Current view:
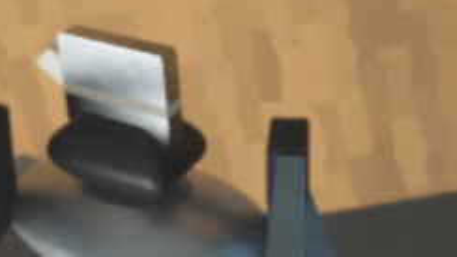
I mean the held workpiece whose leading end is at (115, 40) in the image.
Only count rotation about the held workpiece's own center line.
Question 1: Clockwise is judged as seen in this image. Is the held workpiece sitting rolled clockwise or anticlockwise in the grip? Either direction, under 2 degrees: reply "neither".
clockwise
